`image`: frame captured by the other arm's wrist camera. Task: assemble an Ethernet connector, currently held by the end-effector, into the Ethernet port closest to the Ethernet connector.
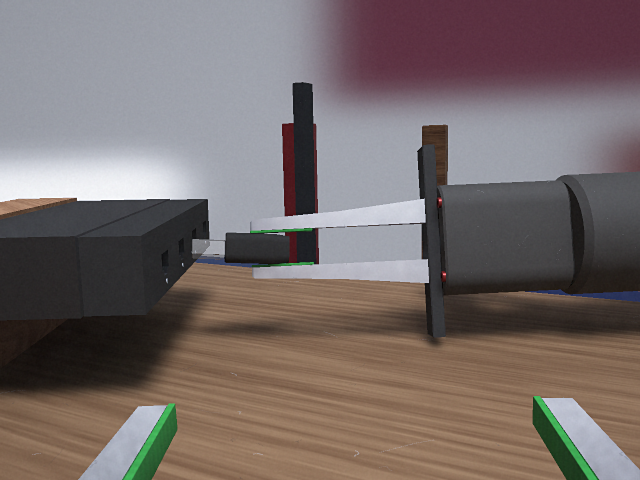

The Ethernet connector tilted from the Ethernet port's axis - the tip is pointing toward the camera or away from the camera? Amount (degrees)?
toward, 7 degrees
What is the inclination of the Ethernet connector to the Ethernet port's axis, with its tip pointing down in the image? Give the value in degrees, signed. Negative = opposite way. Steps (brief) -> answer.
Tip at (192, 246)
30 mm back along its center line: (257, 248)
If it were straight, that would be at (256, 245)
The difference has a component of 3.7 px down in the image
At about 2.12 px/mm, that's 3.7 / 2.12 = 1.7 mm
Its back end leans asin(1.7 / 30) = 3° that way, so its tip points up in the image
Answer: -3
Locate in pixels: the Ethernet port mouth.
(181, 247)
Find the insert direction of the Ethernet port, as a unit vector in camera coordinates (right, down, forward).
[-1.00, 0.02, -0.03]
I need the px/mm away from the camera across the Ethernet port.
0.4
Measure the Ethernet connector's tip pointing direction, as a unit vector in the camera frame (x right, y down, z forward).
[-0.99, -0.03, -0.15]
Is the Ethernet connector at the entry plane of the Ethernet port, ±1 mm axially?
no
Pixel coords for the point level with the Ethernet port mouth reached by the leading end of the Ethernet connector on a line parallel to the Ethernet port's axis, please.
(181, 246)
